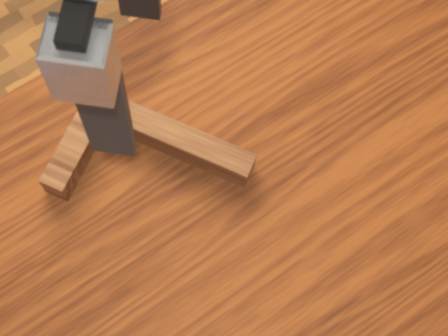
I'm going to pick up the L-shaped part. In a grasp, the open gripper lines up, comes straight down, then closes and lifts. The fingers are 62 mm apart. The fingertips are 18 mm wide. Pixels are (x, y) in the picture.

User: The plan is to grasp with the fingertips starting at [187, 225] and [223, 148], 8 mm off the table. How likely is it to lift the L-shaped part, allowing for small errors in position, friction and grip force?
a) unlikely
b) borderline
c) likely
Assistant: b
